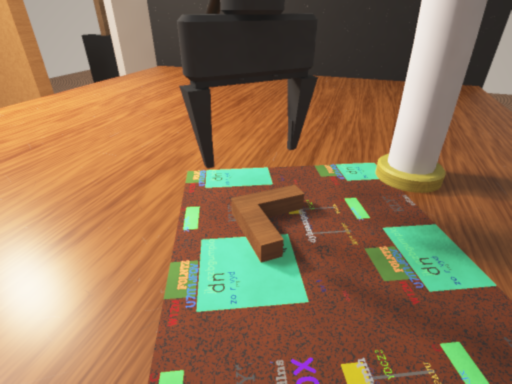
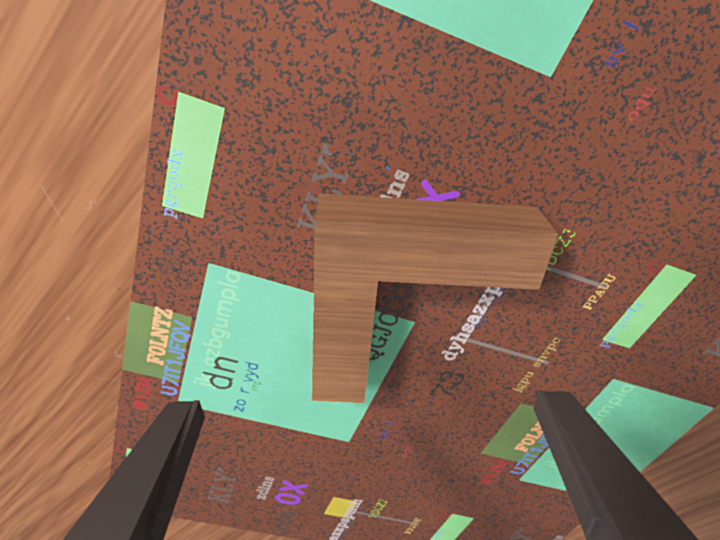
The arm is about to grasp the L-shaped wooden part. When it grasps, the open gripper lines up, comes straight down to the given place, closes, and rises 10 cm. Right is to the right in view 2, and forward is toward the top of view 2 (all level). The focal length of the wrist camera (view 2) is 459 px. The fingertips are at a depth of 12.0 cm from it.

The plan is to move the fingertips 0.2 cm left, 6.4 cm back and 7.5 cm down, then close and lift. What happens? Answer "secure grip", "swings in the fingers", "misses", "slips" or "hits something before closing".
secure grip
